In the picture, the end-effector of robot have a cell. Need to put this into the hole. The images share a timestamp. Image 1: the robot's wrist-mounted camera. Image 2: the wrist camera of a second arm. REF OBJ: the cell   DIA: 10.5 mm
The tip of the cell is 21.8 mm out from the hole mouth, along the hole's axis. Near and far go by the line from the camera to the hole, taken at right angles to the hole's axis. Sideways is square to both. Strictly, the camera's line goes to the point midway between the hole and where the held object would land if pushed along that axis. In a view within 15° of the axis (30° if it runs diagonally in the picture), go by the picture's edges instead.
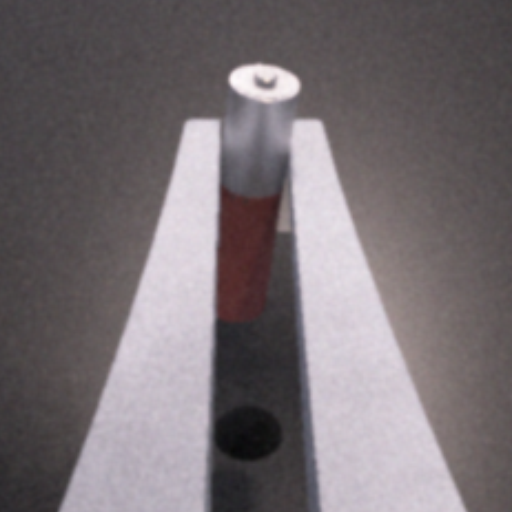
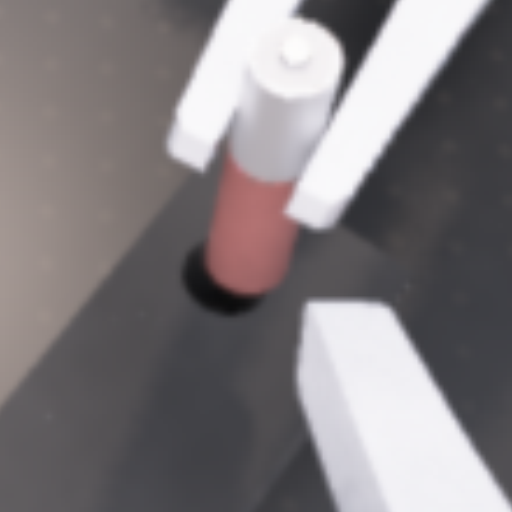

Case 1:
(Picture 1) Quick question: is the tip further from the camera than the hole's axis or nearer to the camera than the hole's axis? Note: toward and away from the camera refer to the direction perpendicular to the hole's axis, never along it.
Further
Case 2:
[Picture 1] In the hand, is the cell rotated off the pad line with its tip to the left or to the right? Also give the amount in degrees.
Left, 6°
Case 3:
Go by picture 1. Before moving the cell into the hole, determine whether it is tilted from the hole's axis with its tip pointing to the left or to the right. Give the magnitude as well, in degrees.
Left, 6°
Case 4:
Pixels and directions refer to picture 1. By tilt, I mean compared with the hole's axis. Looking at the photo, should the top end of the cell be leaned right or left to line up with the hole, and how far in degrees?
Left, 6°
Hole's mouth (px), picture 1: (247, 433)
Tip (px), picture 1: (234, 302)
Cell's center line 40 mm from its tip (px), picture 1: (261, 103)
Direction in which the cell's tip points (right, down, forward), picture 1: [-0.11, 0.86, 0.50]
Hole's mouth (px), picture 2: (225, 276)
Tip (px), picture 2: (246, 259)
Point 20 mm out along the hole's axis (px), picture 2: (256, 206)
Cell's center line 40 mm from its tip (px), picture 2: (289, 76)
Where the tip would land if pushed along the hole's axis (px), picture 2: (212, 333)
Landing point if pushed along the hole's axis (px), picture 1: (234, 393)
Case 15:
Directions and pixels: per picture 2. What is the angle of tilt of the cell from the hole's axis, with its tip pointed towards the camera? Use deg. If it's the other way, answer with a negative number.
1
